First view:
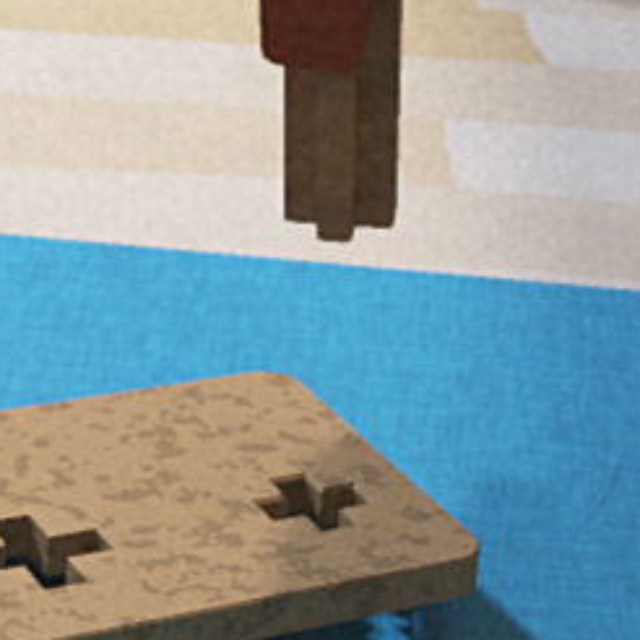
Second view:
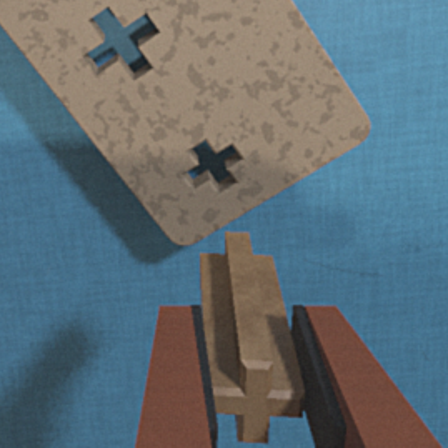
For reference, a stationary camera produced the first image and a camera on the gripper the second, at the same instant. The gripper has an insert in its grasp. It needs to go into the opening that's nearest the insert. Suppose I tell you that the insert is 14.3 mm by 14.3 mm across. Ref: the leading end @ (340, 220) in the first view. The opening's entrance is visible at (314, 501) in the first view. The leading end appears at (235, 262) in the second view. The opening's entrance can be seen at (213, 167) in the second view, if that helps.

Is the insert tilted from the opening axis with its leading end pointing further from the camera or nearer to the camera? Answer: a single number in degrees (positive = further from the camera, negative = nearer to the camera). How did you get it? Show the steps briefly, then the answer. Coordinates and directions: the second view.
If it were straight, the insert would be seen about 35° from end-on
It's seen about 31° from end-on
Its tail end leans 35 - 31 = 4° nearer to the camera, so its leading end points further from the camera
Answer: 4

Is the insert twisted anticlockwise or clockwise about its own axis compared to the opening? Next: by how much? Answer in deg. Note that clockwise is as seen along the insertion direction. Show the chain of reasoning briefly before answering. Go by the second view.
Across its leading end, its midline runs from (203, 261) to (267, 263)
Matched to the opening, that would run from (208, 277) to (262, 247)
So it's rolled about 35° clockwise
Answer: 35 deg clockwise

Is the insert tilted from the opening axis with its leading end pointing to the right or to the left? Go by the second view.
Right
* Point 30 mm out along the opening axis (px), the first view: (332, 299)
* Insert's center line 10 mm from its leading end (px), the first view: (341, 149)
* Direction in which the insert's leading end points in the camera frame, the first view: [-0.03, 0.86, 0.50]
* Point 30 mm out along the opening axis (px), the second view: (228, 231)
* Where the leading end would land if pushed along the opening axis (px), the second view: (212, 168)
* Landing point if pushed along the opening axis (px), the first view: (314, 501)
